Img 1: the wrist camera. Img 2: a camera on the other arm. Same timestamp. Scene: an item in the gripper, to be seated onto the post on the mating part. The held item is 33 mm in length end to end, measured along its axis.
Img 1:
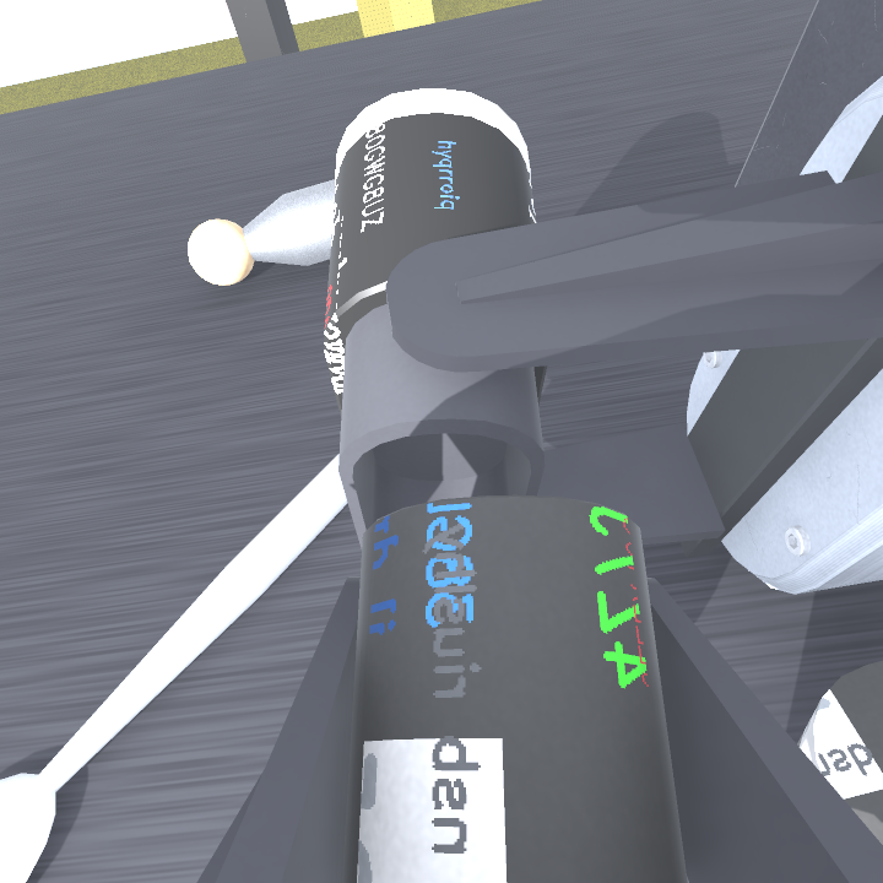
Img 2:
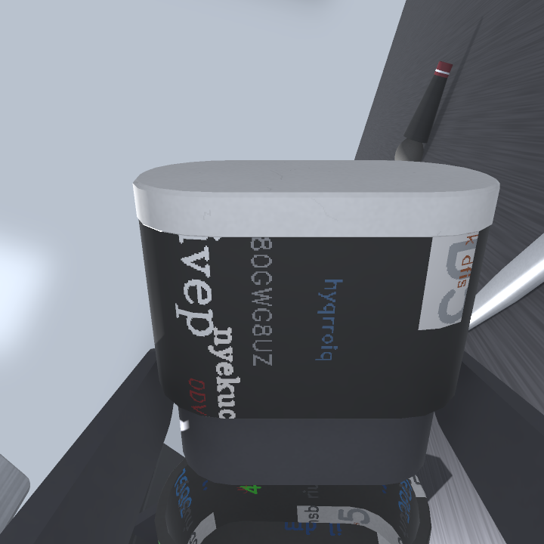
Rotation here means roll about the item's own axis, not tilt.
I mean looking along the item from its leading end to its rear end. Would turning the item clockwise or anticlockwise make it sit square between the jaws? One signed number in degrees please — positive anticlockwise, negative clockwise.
4
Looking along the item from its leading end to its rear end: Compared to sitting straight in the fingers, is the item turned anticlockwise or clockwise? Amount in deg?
4 deg clockwise
